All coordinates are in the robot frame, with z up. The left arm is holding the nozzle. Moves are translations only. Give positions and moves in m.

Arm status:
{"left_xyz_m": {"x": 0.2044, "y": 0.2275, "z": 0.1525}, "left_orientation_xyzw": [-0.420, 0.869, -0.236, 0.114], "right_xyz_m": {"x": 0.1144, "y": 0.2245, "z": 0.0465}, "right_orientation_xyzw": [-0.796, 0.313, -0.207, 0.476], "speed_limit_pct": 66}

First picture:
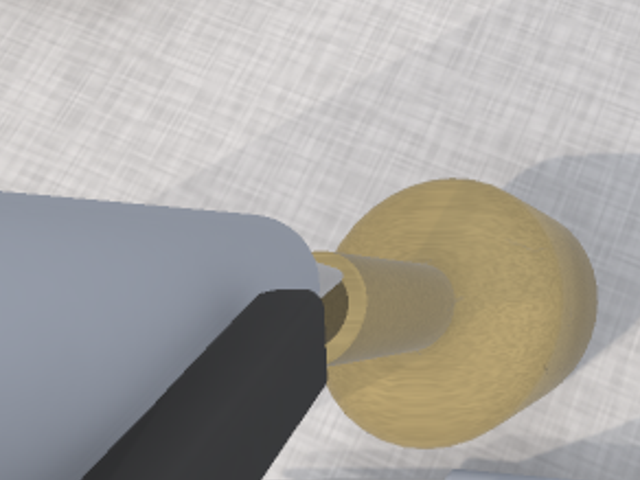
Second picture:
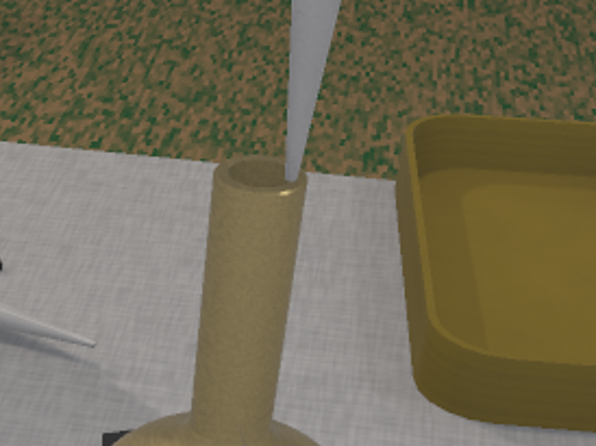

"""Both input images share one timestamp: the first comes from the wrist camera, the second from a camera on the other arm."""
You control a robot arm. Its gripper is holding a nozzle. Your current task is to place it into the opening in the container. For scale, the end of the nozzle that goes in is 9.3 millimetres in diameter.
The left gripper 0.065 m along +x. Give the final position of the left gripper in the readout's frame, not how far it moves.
{"x": 0.2694, "y": 0.2275, "z": 0.1525}
